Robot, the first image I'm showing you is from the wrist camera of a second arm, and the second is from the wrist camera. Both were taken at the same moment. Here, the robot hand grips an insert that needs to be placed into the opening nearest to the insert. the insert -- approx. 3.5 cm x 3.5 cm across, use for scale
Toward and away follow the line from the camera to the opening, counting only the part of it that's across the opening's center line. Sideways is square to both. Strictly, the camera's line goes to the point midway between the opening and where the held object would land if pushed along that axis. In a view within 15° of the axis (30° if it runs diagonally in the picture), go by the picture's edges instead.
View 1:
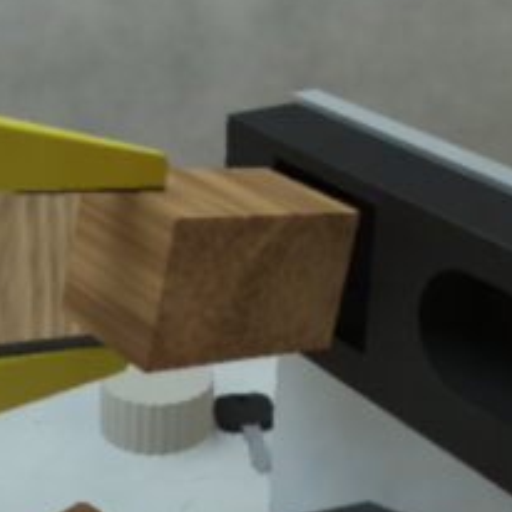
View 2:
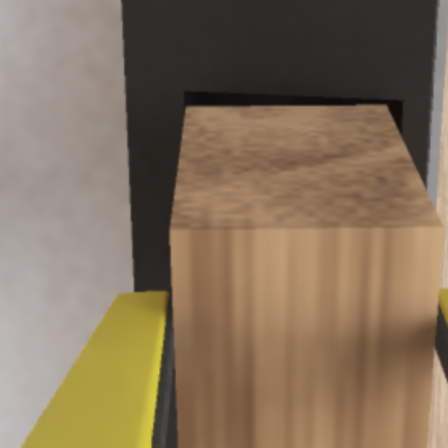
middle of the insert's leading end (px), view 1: (296, 255)
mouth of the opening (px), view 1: (318, 253)
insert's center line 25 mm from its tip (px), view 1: (219, 260)
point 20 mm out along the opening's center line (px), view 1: (253, 271)
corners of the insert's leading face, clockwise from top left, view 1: (265, 168), (359, 211), (329, 348), (239, 295)
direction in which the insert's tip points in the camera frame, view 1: [0.73, 0.01, 0.69]
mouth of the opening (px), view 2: (290, 200)
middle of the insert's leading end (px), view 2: (285, 199)
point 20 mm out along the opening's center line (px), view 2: (273, 237)
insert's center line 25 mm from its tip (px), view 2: (293, 256)
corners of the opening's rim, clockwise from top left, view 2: (183, 90), (403, 100), (392, 305), (188, 290)
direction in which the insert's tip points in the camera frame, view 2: [-0.03, -0.41, 0.91]
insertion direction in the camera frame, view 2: [0.16, -0.35, 0.92]
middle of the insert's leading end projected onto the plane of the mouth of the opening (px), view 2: (289, 190)
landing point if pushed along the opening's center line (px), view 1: (313, 251)
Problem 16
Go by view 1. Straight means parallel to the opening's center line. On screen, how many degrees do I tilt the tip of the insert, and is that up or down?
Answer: 8°, up
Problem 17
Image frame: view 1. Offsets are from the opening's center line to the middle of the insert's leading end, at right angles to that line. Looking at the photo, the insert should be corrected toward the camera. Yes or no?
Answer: Yes
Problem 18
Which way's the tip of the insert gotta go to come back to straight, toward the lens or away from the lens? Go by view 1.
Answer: Toward
